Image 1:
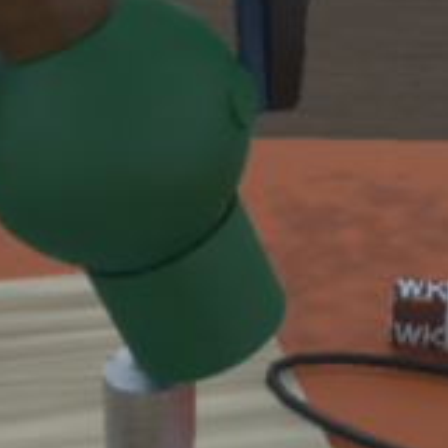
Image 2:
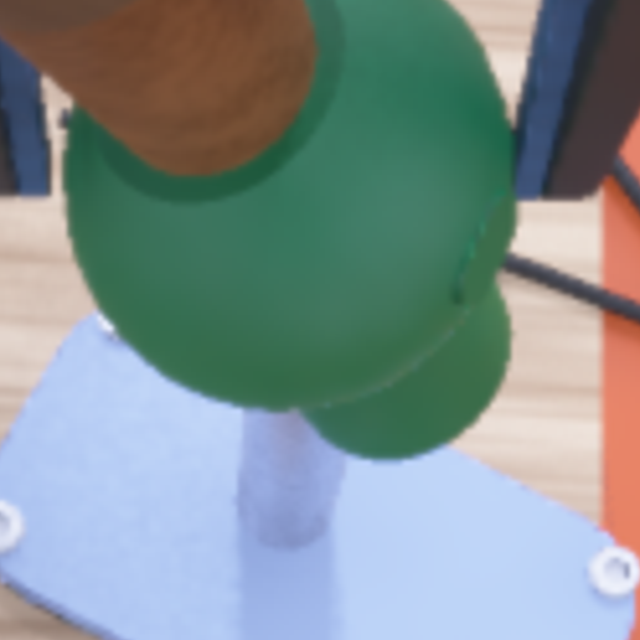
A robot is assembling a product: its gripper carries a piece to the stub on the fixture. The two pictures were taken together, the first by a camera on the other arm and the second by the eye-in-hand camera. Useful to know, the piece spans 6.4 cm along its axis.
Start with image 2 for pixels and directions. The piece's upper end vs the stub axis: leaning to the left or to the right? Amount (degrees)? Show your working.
Lower end at (400, 354)
50 mm back along its center line: (183, 29)
If it were straight, that would be at (509, 6)
The difference has a component of 314.4 px to the left
At about 15.93 px/mm, that's 314.4 / 15.93 = 19.7 mm
Its upper end leans asin(19.7 / 50) = 23° that way, so its lower end points to the right
So: left, 23 degrees
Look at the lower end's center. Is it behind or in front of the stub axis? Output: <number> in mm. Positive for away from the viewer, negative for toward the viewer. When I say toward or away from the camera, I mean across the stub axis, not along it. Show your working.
Image 2: lower end at (400, 354), stub at (314, 346)
Image 1: lower end at (210, 329), stub at (148, 355)
Let g be the gap along the axis, d the offset away from image 2's camera, and s the offset to the right in image 2
s ≈ 8.1 mm
In image 2 it looks 0.8 mm out along the axis: 0.43 g + 0.9 d - 0.05 s = 0.8
In image 1 it looks 3.2 mm out along the axis: 0.86 g + 0.51 d - 0.02 s = 3.2
Solving: g = 4.3 mm, d = -0.7 mm
So: -0.7
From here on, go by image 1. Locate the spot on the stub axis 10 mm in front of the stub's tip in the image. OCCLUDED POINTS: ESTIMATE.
(147, 287)
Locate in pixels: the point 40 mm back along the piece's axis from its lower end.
(75, 63)
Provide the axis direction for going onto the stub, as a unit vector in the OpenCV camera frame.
[0.00, 0.88, 0.48]
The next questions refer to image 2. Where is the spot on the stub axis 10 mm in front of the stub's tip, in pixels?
(323, 297)
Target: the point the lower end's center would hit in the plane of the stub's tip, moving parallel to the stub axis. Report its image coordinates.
(394, 373)
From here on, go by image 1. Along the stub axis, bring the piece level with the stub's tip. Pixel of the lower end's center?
(210, 358)
